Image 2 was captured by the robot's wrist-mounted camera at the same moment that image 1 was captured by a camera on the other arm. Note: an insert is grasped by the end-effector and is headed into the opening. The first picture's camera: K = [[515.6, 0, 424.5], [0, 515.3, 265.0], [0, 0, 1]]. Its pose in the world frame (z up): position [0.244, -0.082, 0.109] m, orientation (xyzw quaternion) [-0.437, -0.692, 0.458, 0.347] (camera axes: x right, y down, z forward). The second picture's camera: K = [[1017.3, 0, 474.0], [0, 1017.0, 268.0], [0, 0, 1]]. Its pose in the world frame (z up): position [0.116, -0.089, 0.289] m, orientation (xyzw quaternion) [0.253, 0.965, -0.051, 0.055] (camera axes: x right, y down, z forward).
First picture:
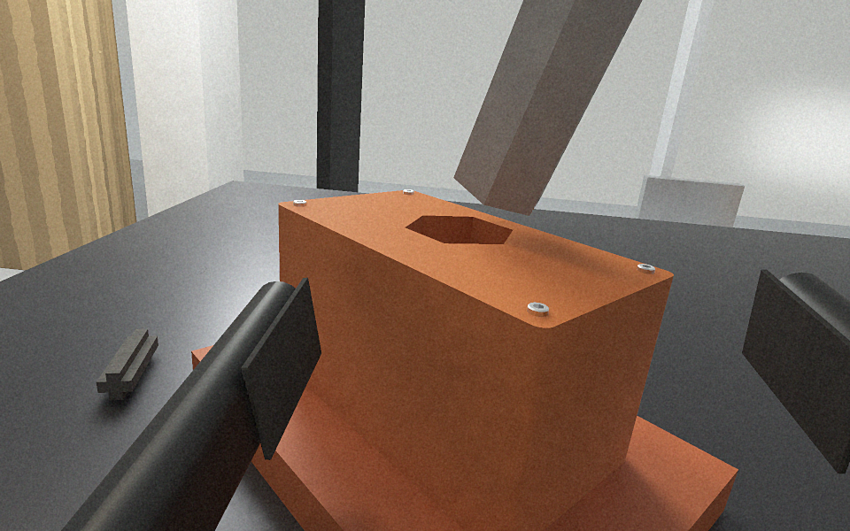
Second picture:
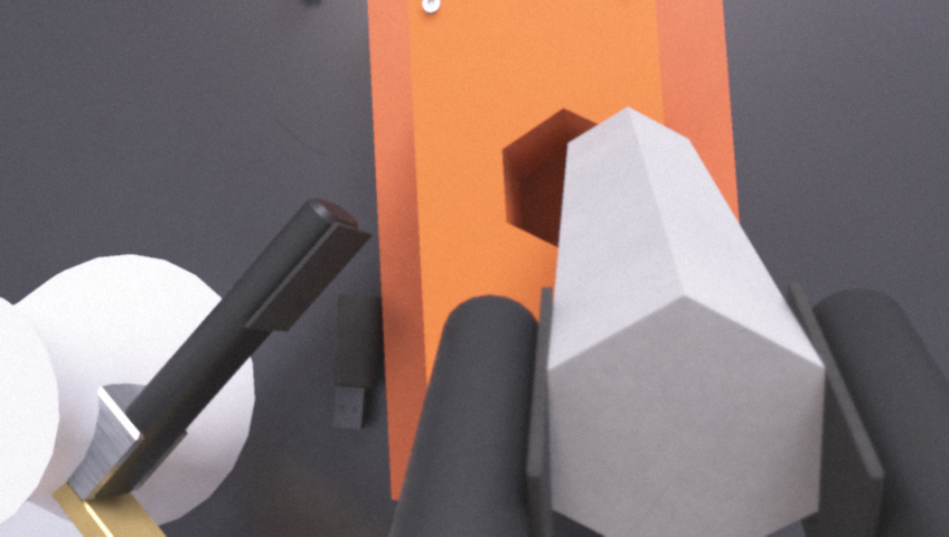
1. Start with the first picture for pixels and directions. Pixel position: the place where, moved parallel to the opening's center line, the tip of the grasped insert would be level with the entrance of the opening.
(492, 224)
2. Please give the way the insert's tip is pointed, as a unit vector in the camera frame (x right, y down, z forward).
[-0.31, 0.77, 0.56]
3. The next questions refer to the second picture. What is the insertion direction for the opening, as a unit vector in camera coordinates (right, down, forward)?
[0.13, 0.07, 0.99]
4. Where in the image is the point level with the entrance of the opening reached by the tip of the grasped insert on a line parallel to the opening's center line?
(627, 183)
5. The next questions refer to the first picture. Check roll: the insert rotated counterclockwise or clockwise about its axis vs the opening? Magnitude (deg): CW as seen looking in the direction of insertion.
Clockwise, 3°
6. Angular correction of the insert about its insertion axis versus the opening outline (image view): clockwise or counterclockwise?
counterclockwise
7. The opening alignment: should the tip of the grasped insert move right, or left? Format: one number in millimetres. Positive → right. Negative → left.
-9.4
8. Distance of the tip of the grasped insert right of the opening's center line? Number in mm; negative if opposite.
+9.4
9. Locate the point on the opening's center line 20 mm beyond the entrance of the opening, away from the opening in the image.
(467, 158)
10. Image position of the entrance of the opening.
(460, 228)
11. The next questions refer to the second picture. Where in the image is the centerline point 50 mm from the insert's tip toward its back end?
(641, 237)
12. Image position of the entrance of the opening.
(568, 181)
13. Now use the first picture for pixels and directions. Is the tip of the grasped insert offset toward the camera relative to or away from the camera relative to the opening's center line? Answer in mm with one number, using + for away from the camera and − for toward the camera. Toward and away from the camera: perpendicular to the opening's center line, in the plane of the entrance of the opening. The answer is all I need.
+8.6
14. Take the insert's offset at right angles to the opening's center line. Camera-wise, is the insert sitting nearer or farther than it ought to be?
farther
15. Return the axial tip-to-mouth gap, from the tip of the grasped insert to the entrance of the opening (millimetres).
10.9 mm
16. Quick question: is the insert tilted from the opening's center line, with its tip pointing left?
Yes
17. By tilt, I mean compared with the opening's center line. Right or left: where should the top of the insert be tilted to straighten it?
left
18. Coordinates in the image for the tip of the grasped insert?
(497, 188)
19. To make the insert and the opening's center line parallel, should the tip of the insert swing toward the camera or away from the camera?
Toward
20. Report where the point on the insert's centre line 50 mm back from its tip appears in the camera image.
(578, 10)
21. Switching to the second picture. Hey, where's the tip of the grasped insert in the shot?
(628, 174)
